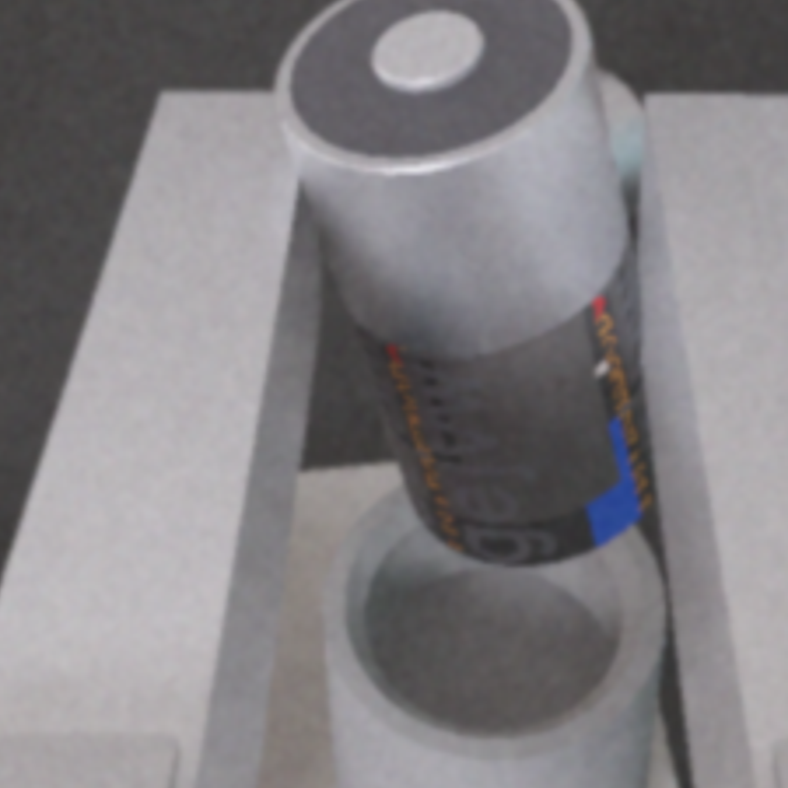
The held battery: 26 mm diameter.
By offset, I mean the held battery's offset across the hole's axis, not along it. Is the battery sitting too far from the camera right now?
Yes
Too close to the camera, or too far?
Too far.
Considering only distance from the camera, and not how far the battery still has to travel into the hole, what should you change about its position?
Move it closer to the camera
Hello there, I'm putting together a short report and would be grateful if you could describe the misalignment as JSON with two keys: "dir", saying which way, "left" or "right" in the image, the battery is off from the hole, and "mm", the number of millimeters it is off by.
{"dir": "right", "mm": 3.9}
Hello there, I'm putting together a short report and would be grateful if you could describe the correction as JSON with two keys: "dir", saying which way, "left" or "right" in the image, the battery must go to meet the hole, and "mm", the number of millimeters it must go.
{"dir": "left", "mm": 3.9}
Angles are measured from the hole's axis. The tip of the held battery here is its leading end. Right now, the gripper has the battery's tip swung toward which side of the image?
Right
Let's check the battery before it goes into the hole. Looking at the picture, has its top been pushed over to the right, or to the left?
Left
